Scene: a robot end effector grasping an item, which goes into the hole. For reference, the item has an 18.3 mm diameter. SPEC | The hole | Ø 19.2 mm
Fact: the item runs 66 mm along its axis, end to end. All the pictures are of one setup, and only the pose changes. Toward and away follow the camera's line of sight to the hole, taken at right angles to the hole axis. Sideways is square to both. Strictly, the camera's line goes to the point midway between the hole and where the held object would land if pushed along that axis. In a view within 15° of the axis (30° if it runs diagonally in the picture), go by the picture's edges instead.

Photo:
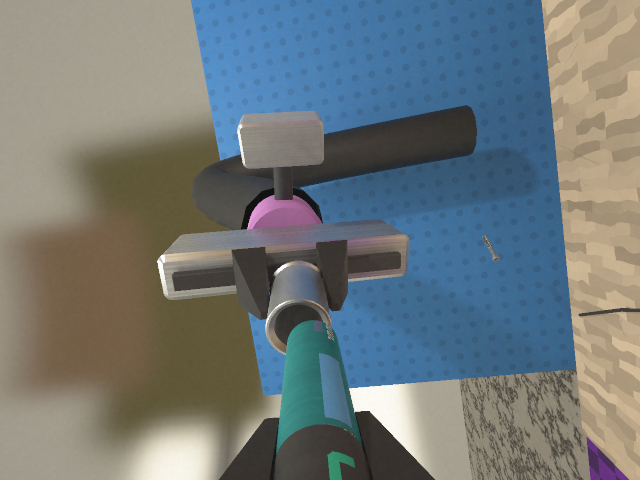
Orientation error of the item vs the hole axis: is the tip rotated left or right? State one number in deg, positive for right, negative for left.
0.7

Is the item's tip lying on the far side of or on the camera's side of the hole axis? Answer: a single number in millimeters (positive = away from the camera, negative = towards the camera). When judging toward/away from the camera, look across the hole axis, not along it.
1

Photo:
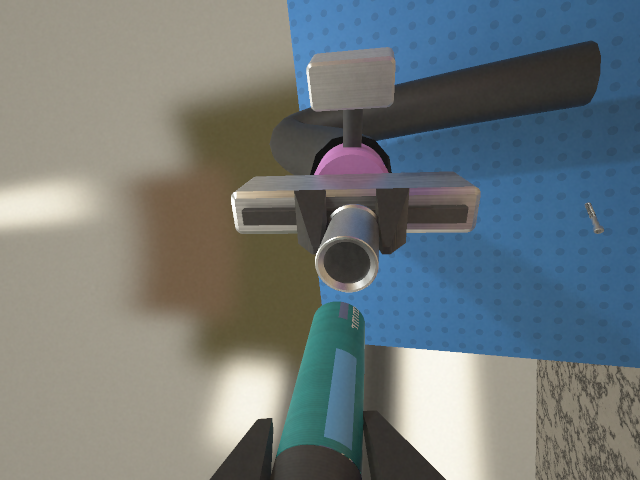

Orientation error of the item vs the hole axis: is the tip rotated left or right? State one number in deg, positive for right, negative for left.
-1.8

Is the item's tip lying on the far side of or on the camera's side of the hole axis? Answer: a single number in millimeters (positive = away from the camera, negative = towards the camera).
11

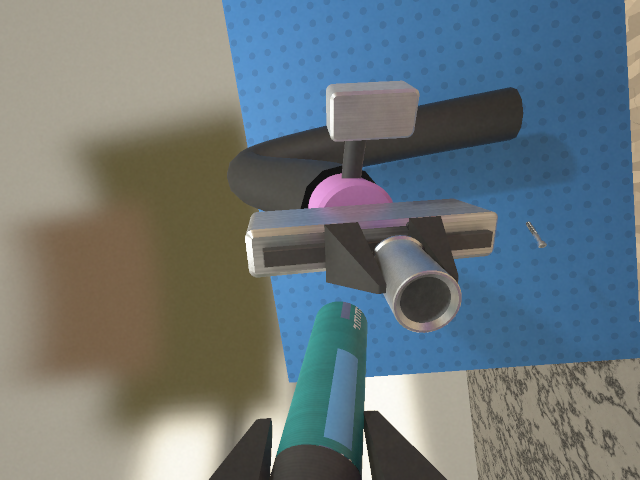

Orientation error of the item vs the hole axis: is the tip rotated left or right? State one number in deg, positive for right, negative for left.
12.9

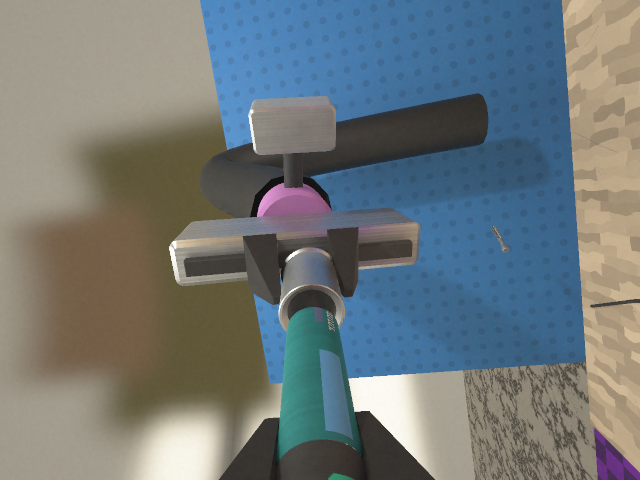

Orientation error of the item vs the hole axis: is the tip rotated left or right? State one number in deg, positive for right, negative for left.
0.0

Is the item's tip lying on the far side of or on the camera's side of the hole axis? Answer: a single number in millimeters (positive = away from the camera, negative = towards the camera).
0

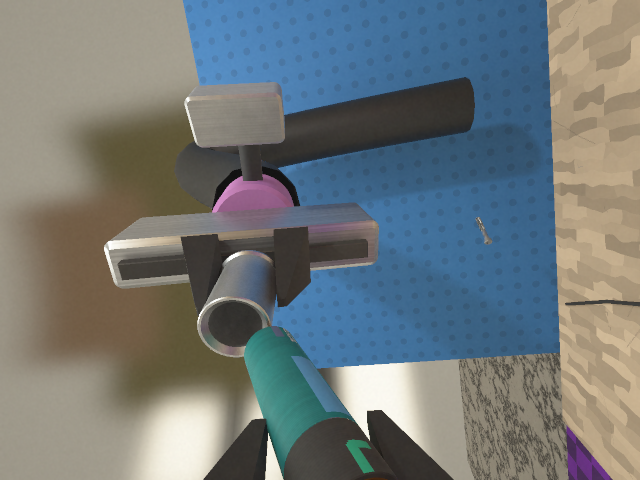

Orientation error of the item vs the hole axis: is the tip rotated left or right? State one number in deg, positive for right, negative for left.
-15.0

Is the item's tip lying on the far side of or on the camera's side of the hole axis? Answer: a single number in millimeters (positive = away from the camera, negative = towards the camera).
4

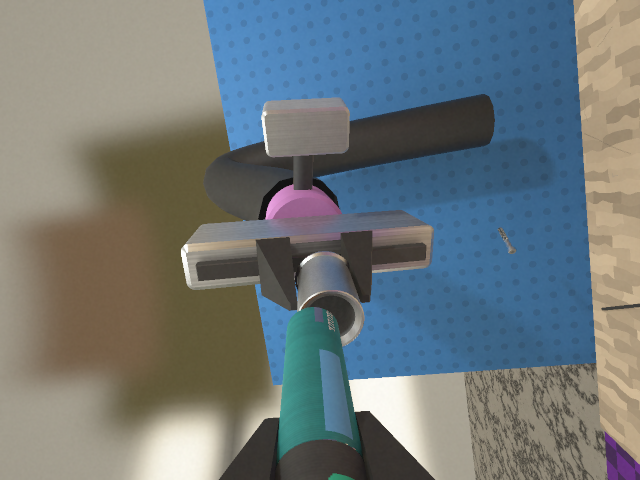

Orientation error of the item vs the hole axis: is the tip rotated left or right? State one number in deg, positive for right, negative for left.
0.0

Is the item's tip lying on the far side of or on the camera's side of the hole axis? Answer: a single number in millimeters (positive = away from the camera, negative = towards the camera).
-2

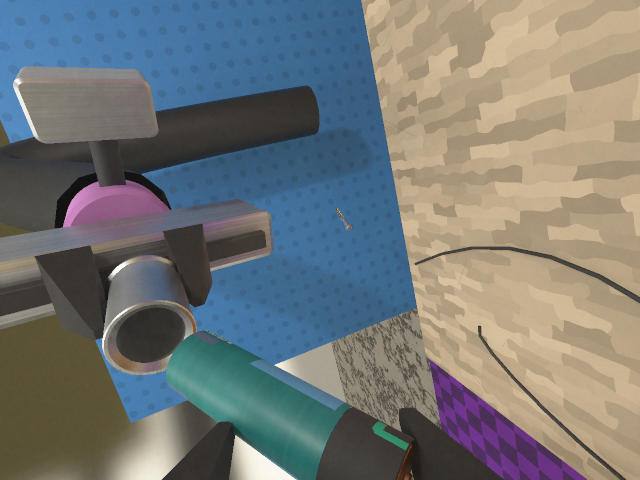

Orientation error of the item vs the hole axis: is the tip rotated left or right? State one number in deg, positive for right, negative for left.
-27.1

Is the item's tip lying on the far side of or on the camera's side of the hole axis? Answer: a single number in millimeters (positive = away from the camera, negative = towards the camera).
5

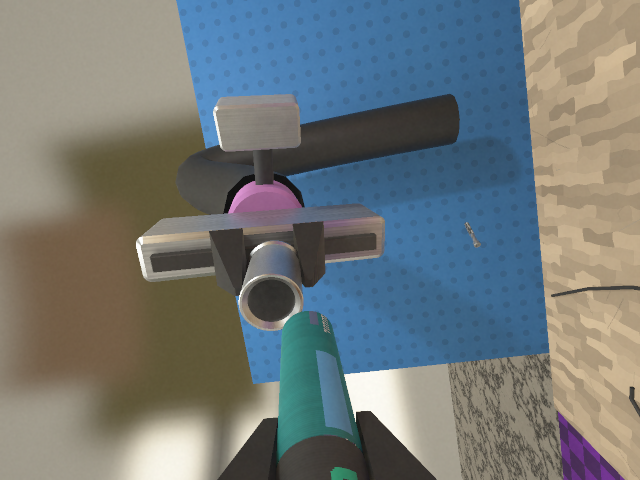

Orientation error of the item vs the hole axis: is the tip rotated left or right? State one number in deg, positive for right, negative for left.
0.4

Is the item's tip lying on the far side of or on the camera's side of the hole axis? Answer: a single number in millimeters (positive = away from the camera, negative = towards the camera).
3
